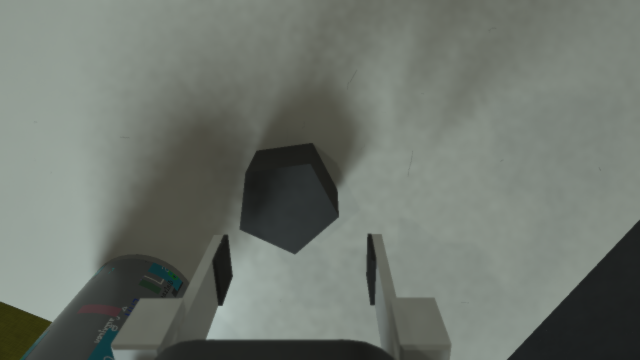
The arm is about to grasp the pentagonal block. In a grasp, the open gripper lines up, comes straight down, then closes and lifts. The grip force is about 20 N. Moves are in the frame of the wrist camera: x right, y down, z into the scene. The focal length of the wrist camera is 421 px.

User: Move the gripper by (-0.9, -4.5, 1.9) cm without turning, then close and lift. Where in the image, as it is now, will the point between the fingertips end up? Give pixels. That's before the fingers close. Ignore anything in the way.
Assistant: (282, 158)

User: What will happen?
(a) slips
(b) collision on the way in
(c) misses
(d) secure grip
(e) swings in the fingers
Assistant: d

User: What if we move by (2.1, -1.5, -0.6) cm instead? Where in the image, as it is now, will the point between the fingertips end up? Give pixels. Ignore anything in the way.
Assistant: (345, 223)

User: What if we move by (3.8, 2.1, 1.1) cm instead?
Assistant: (378, 294)

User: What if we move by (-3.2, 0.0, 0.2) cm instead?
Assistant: (228, 254)

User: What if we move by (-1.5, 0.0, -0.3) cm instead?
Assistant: (264, 256)

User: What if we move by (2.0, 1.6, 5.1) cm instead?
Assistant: (337, 266)

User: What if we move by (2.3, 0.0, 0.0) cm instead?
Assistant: (348, 255)

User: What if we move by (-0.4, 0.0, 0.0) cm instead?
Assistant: (290, 256)
